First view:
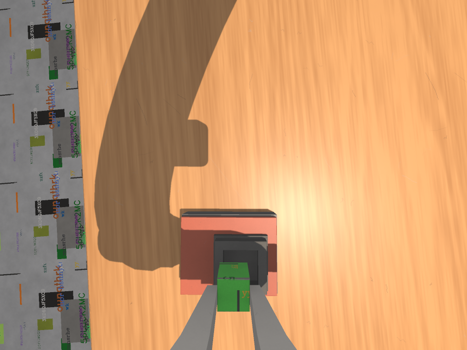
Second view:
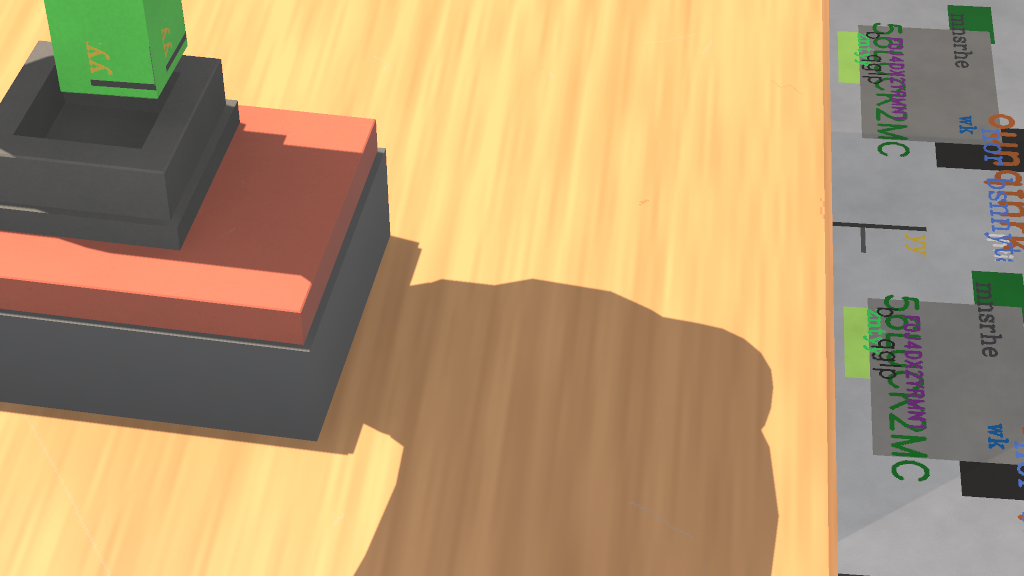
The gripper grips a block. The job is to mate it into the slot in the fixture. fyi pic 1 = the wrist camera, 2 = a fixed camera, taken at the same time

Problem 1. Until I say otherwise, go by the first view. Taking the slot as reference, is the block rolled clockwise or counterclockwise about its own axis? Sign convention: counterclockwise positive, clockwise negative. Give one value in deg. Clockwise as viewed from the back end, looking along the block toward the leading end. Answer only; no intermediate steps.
0
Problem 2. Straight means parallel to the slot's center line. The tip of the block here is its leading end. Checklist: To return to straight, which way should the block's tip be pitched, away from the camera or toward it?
The tip should be pitched 2° away from the camera.
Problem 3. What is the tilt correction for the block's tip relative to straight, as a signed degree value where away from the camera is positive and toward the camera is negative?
+2°
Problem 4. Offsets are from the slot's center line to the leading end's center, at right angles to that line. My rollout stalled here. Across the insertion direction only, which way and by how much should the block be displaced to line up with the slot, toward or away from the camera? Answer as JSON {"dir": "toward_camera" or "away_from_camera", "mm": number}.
{"dir": "toward_camera", "mm": 4}
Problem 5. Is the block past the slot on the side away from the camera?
Yes
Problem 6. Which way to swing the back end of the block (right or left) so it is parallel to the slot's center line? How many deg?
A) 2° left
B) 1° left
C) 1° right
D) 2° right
A
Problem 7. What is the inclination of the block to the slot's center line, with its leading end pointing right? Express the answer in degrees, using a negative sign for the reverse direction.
-2
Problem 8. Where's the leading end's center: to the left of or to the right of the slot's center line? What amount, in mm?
5 mm left
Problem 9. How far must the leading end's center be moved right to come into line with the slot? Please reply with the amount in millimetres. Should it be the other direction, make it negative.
5
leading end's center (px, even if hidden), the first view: (233, 276)
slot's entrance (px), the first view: (240, 267)
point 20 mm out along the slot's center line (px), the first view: (240, 277)
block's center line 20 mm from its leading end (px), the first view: (233, 288)
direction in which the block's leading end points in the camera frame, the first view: [0.00, 0.00, 1.00]
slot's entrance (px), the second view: (98, 103)
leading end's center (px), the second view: (125, 69)
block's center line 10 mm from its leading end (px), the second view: (118, 27)
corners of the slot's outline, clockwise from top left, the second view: (57, 59), (181, 72), (141, 148), (12, 134)
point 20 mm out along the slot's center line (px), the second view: (85, 21)
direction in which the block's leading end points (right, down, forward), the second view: [0.03, 0.79, 0.61]
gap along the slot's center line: 6 mm
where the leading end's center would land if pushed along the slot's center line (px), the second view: (129, 94)
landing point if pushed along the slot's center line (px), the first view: (233, 273)
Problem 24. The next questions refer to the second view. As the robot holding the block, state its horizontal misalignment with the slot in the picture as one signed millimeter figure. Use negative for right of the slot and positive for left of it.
-6 mm
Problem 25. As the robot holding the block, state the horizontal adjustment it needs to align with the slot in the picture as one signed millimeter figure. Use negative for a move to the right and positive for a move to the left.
+6 mm
